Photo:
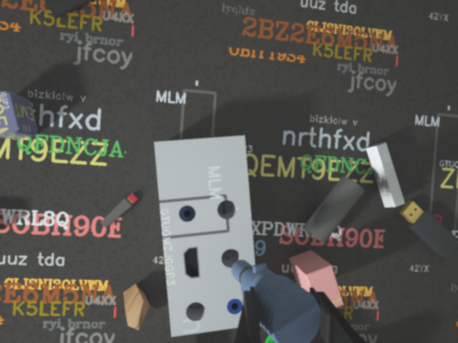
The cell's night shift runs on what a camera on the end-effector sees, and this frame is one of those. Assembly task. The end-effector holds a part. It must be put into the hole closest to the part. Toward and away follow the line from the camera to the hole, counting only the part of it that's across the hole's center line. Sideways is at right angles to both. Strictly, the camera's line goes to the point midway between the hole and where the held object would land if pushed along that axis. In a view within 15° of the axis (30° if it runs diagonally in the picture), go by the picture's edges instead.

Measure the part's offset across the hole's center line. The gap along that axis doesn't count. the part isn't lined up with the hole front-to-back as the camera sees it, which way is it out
back, away from the camera
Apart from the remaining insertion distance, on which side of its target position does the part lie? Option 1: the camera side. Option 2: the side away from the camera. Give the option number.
2
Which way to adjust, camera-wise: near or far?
Near.
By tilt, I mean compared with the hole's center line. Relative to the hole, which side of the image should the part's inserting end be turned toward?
Right
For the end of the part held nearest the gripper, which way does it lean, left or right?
right
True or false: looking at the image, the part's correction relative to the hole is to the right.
False
